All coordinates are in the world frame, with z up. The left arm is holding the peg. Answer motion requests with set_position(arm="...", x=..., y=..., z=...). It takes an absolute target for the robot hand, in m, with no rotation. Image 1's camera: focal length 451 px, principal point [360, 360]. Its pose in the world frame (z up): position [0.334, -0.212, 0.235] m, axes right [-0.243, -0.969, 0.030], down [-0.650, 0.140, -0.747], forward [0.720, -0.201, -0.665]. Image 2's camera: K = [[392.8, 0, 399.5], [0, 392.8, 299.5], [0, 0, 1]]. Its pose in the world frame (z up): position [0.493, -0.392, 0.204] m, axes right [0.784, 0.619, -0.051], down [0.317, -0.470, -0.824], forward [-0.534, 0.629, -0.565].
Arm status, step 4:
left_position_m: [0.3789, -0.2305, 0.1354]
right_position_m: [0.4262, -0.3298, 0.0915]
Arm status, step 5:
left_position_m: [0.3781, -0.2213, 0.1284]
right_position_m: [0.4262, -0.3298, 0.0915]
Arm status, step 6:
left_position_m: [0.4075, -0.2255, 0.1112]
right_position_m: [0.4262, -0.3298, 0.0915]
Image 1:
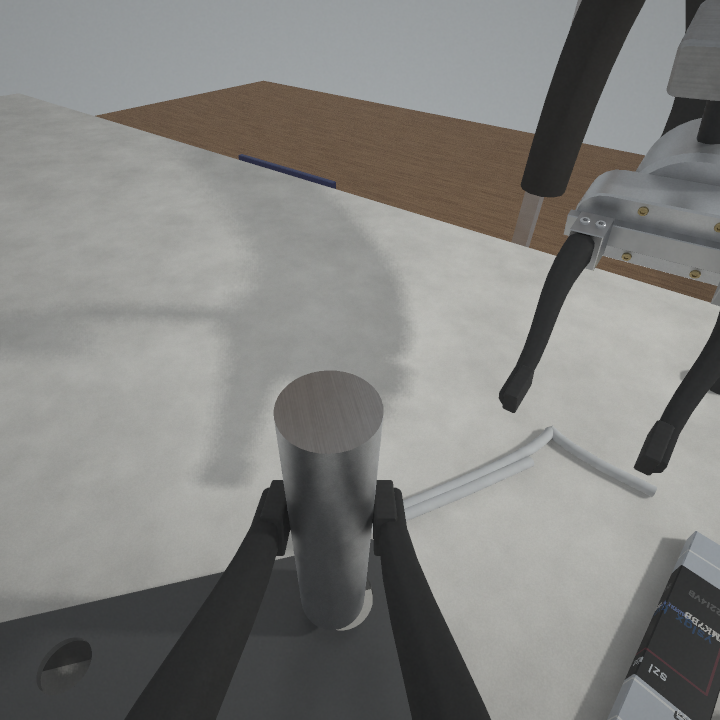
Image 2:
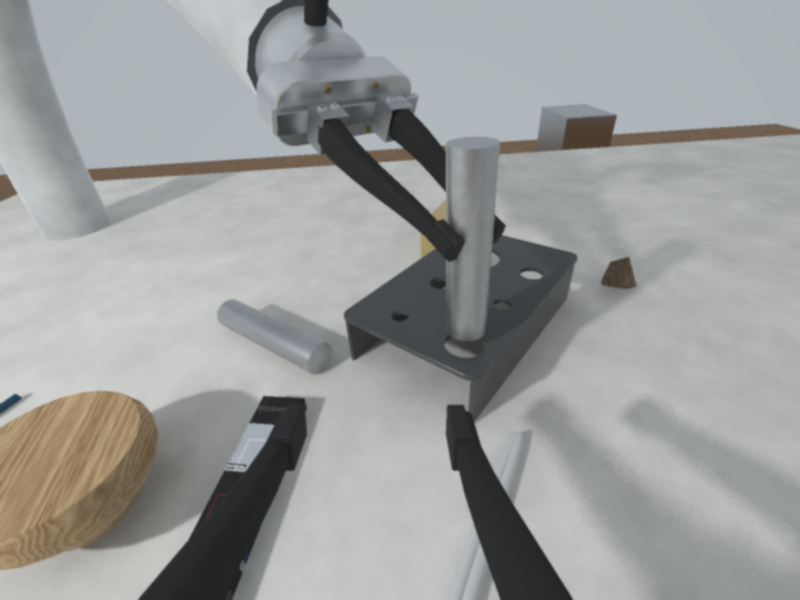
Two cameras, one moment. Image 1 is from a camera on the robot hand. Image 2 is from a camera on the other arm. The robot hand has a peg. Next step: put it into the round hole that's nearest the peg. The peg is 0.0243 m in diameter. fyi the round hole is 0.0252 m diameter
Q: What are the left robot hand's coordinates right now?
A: [0.4075, -0.2255, 0.1112]
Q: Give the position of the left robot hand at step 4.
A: [0.3789, -0.2305, 0.1354]
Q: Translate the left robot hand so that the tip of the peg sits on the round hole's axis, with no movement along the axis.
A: set_position(arm="left", x=0.4095, y=-0.2295, z=0.1112)
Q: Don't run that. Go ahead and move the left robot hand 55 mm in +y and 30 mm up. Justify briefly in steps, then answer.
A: Now at [0.4075, -0.2255, 0.1112]
Move by [0.0000, 0.0550, 0.0300]
x: 0.4075 + 0.0000 = 0.4075
y: -0.2255 + 0.0550 = -0.1705
z: 0.1112 + 0.0300 = 0.1412
Answer: set_position(arm="left", x=0.4075, y=-0.1705, z=0.1412)
